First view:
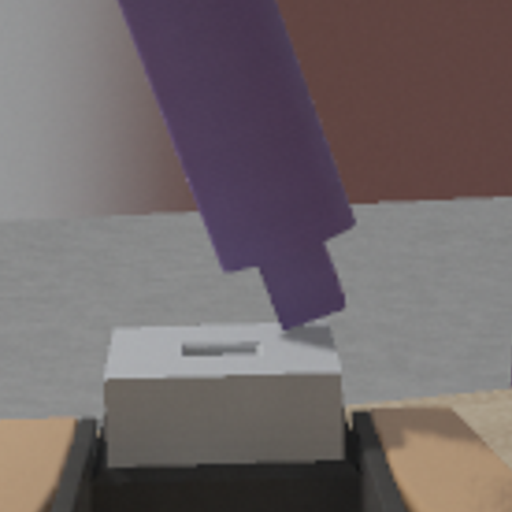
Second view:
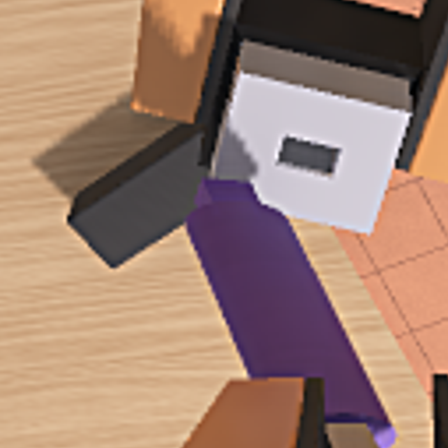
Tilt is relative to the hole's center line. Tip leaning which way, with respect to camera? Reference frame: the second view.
Toward the camera.
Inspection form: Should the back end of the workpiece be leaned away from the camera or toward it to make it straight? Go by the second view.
The back end should be leaned 3° toward the camera.
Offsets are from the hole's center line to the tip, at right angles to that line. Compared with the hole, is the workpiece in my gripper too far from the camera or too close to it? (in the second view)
It's too far from the camera.
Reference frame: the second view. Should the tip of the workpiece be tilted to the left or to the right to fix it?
The tip should be tilted to the right.
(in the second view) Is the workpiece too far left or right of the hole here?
left
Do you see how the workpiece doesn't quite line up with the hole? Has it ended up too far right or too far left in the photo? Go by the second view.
It's ended up too far left.
